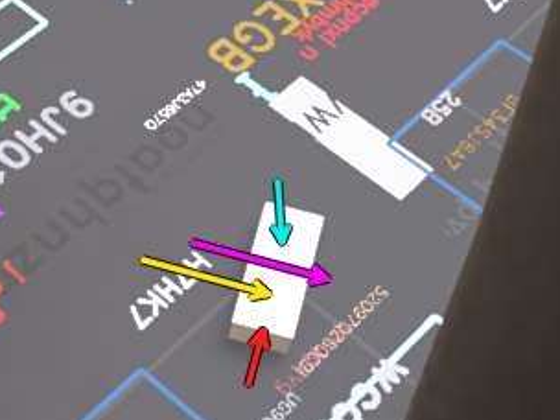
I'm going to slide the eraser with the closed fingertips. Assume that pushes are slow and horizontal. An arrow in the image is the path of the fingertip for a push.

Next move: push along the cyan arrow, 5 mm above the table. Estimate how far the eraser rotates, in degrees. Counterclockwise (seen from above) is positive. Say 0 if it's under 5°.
0
